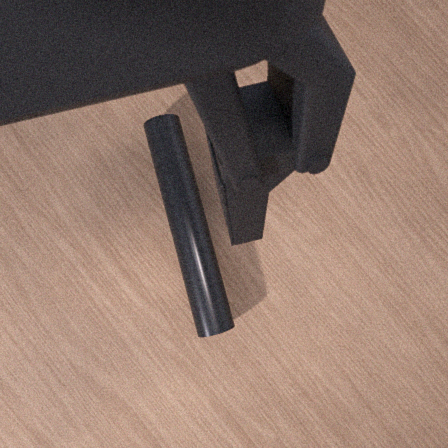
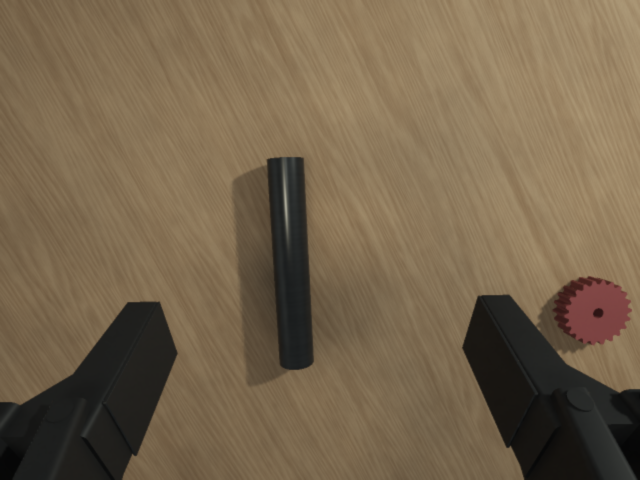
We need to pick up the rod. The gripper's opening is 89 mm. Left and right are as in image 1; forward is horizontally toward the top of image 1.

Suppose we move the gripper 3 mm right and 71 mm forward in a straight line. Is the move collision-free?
Yes
